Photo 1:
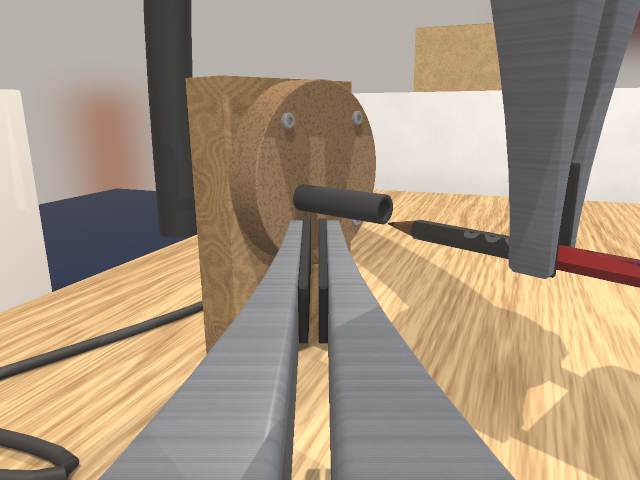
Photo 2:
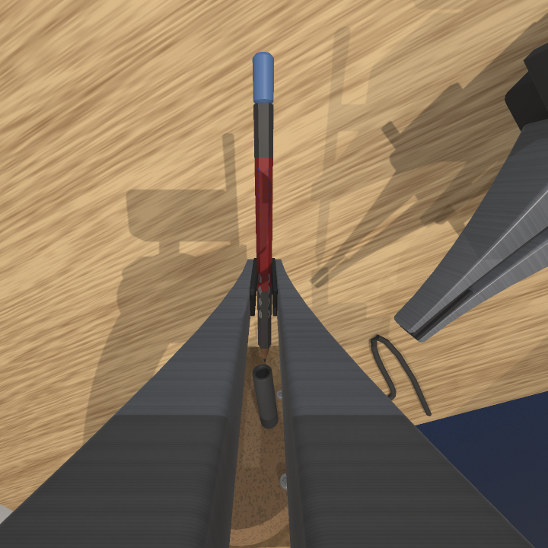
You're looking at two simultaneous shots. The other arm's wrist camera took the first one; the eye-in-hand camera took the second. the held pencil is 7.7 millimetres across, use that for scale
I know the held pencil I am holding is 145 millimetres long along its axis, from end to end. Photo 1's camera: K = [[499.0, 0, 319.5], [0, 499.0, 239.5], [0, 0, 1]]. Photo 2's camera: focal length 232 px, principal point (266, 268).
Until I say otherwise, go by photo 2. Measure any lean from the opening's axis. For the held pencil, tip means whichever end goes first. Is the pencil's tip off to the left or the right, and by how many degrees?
The left, 6°

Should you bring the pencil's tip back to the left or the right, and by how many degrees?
The right, 6°

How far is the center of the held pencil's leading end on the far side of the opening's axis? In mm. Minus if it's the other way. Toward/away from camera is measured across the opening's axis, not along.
4.6

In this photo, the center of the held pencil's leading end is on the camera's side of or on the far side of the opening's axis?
Far side

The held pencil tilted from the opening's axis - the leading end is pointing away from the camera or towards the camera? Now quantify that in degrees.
Away, 1°
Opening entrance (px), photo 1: (385, 209)
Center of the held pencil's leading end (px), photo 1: (388, 223)
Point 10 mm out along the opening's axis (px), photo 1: (407, 212)
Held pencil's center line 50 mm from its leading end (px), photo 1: (510, 247)
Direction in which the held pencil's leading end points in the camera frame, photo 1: [-0.69, -0.18, 0.70]
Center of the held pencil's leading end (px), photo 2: (264, 361)
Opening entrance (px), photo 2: (262, 371)
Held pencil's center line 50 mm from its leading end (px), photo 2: (264, 290)
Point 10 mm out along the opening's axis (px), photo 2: (260, 359)
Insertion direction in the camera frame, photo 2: [0.10, 0.91, 0.41]
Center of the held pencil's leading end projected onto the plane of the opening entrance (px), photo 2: (265, 365)
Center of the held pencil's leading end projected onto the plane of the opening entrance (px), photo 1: (382, 222)
